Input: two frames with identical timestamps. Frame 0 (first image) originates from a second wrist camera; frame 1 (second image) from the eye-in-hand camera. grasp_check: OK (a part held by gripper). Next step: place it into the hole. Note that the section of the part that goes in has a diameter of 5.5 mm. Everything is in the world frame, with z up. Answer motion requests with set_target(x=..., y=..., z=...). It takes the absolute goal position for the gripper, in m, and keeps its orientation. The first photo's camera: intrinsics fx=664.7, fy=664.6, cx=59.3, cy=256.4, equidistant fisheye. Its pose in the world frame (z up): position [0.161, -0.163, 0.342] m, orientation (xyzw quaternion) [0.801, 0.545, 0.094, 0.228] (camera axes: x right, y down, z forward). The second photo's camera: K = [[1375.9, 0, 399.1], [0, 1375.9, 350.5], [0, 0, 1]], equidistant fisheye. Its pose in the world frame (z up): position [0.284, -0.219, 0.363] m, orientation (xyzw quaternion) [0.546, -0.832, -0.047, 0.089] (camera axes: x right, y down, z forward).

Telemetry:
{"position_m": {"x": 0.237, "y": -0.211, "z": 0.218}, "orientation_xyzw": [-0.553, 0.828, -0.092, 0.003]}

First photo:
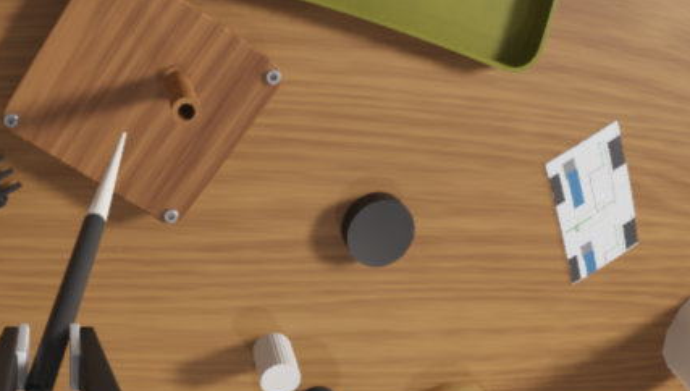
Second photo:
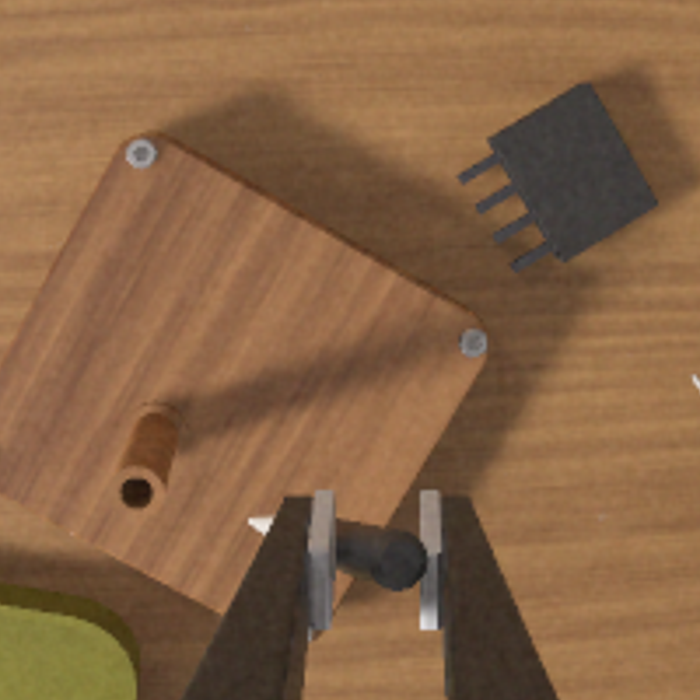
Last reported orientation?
[-0.553, 0.828, -0.092, 0.003]
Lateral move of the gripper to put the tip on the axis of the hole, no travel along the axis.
set_target(x=0.244, y=-0.190, z=0.218)
